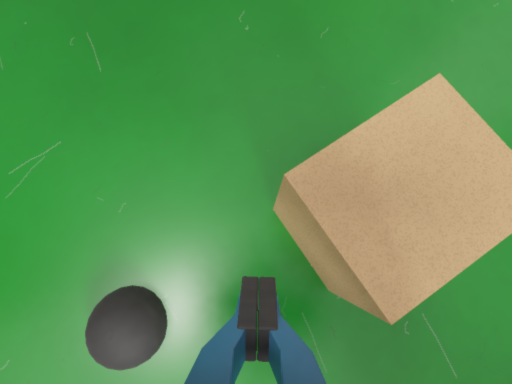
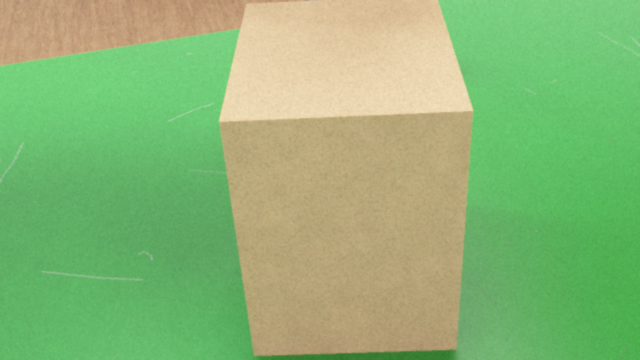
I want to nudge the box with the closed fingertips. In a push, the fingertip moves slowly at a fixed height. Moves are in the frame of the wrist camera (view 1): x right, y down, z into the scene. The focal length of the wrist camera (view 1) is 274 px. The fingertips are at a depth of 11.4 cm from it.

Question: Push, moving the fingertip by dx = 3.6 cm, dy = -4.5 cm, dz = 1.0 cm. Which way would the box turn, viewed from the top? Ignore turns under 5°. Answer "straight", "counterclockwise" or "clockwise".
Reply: clockwise

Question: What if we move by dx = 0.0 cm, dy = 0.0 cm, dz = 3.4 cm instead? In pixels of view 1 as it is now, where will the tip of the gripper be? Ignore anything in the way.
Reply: (257, 268)

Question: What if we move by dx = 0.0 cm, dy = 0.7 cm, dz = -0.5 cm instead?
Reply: (258, 314)

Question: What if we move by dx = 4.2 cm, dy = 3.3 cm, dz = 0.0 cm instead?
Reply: (359, 370)

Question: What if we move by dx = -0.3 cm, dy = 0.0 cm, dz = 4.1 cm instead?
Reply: (252, 265)

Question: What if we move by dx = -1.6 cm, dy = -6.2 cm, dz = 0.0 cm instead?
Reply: (220, 144)

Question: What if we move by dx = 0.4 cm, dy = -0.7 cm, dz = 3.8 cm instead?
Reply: (264, 255)
